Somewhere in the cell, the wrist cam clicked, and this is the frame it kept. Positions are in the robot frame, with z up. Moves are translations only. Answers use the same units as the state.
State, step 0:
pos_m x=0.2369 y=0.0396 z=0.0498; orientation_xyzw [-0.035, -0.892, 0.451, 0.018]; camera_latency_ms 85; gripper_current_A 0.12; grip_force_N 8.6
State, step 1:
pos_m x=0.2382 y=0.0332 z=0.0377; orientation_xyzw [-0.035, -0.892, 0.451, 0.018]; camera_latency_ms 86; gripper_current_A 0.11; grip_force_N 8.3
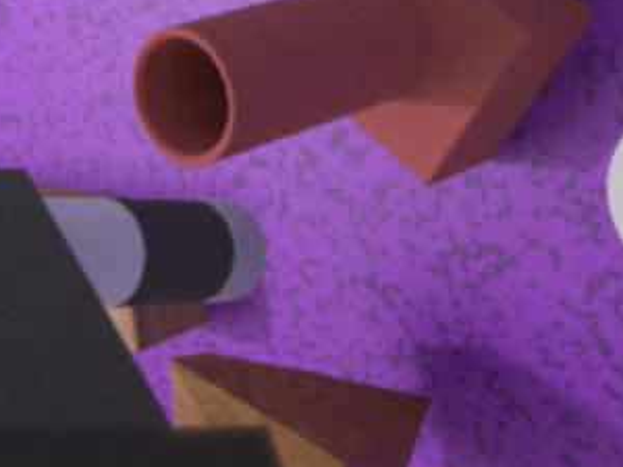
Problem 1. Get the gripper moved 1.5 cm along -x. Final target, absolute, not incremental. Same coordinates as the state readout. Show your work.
Now at x=0.2382 y=0.0332 z=0.0377
Move by x=-0.0150 y=0.0000 z=0.0000
x: 0.2382 - 0.0150 = 0.2232
y: 0.0332 + 0.0000 = 0.0332
z: 0.0377 + 0.0000 = 0.0377
Answer: x=0.2232 y=0.0332 z=0.0377
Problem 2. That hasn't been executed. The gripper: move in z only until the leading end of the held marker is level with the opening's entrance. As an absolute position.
x=0.2382 y=0.0332 z=0.0181
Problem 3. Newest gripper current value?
0.11 A
